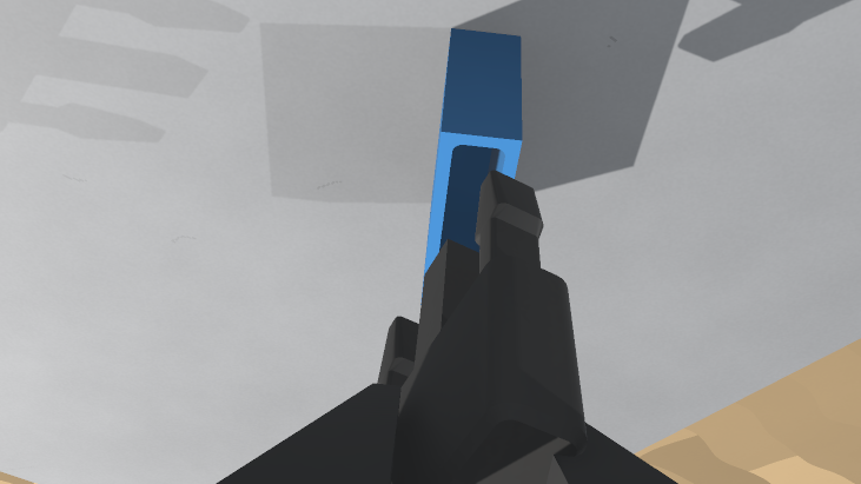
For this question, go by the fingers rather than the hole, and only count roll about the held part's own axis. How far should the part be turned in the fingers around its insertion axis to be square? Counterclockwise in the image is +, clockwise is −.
22°

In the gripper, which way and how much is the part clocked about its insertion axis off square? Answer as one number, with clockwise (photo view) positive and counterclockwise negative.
22°

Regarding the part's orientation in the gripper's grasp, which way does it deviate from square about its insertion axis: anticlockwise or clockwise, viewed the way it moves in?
Clockwise

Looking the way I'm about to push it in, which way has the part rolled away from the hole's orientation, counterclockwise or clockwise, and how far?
Clockwise, 22°.

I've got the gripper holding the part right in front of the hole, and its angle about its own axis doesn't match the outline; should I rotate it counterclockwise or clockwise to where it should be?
Rotate it 22° counterclockwise.

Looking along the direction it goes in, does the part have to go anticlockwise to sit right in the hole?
Yes

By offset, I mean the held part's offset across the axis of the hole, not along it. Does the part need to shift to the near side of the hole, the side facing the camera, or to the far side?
far

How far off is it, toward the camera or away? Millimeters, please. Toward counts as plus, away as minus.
+9.4 mm

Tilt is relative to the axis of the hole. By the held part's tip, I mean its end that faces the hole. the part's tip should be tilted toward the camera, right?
yes

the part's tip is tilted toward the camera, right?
no

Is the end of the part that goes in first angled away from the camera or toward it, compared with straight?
away

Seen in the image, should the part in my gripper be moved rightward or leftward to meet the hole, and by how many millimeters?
Rightward, 1.1 mm

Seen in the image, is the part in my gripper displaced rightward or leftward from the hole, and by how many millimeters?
Leftward, 1.1 mm

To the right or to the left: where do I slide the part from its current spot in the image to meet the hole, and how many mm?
To the right, 1.1 mm
